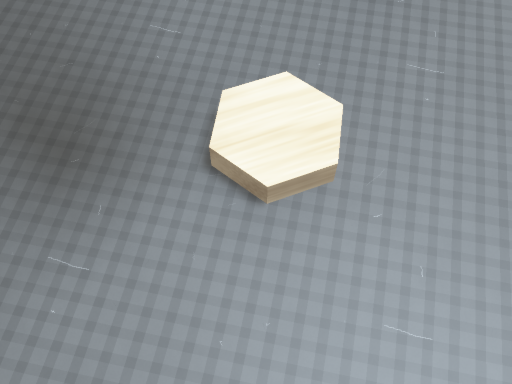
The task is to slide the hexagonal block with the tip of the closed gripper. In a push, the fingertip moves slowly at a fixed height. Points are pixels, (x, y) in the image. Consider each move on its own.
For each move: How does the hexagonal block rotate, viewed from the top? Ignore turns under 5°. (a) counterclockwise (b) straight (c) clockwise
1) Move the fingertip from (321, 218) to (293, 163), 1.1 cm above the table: b
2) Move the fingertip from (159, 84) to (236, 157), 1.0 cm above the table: a
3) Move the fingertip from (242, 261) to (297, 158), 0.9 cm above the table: a
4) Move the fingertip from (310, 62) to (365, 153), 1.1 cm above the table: c
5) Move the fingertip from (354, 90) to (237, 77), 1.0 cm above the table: a
